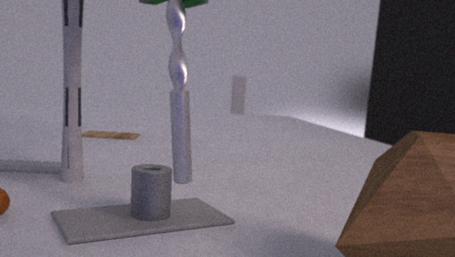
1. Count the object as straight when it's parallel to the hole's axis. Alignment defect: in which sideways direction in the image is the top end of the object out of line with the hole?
Left
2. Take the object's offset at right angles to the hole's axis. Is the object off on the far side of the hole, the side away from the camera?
No
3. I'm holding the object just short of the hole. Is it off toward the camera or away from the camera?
It's off toward the camera.
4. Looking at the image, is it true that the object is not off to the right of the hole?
No
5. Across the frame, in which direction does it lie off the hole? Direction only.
right
